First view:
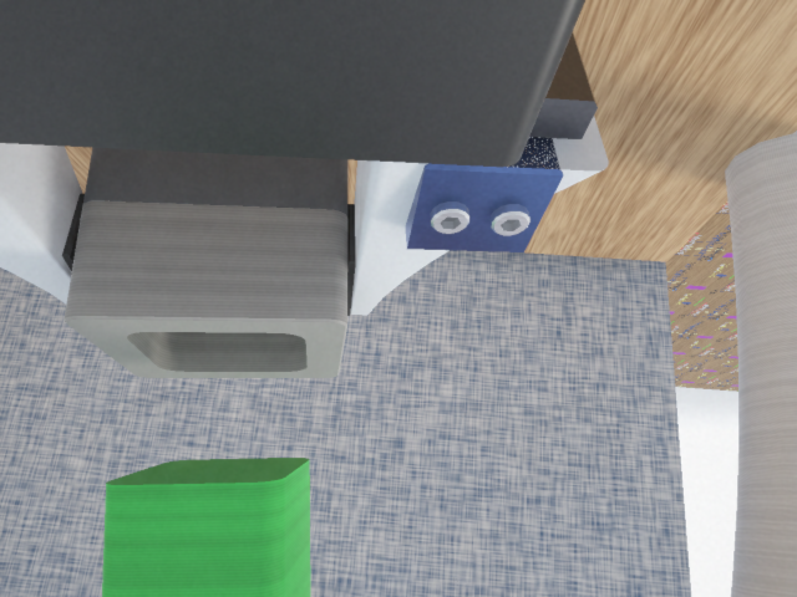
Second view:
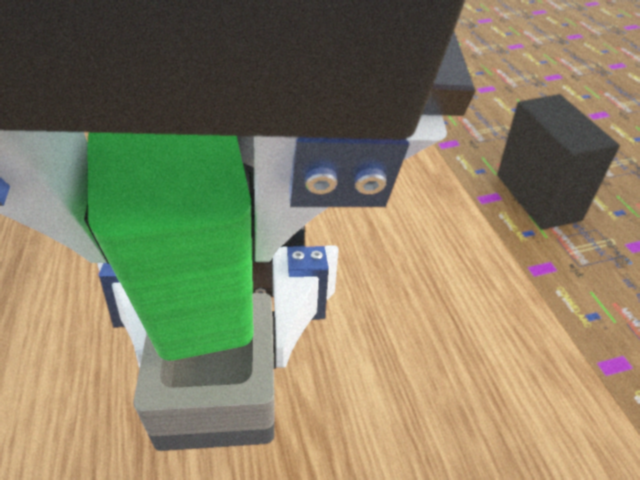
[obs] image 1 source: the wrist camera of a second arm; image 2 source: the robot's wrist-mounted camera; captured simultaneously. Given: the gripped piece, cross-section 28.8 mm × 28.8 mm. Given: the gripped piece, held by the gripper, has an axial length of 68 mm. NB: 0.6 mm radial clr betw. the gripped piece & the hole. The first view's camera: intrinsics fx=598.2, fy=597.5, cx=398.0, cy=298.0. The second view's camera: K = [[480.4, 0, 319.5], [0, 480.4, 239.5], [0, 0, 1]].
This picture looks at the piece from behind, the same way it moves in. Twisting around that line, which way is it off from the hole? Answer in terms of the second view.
Counterclockwise.

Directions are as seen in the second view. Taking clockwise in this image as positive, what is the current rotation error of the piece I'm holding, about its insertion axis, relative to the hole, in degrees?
-10°

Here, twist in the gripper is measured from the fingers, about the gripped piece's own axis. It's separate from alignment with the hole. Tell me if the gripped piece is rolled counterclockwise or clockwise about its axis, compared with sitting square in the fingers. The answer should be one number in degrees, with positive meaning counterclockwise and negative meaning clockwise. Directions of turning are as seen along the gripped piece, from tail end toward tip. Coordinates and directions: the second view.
10

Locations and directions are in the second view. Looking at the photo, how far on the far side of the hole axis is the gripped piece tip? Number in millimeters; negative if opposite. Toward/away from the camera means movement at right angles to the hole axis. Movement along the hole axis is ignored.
0.0

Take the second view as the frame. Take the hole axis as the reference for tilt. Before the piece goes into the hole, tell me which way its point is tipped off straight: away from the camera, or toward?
Away

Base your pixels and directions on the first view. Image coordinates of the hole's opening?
[226, 354]

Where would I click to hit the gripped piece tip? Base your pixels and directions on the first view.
[218, 469]

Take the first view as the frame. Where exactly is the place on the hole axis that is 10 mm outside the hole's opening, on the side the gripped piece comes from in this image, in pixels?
[222, 407]

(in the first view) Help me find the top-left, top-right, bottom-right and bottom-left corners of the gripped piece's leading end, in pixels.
[94, 485], [172, 460], [313, 457], [279, 482]

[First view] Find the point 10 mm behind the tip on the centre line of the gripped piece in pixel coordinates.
[217, 527]

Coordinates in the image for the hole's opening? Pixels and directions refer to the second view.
[208, 345]

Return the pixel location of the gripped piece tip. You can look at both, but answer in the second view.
[201, 309]

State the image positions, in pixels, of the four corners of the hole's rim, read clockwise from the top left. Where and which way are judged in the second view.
[169, 311], [253, 308], [252, 383], [157, 388]

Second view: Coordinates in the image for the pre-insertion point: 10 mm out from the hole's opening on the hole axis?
[205, 329]

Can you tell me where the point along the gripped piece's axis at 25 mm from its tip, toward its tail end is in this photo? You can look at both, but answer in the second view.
[192, 271]

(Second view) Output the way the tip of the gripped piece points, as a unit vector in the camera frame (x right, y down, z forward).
[-0.11, 0.53, 0.84]

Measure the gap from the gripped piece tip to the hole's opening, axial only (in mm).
21.0

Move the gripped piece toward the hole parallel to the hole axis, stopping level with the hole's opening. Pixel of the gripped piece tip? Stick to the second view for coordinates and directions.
[208, 345]

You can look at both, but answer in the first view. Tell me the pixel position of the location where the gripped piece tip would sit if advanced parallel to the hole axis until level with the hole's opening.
[226, 354]

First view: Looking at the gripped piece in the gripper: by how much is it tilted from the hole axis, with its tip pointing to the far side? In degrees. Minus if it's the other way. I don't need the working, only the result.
-11
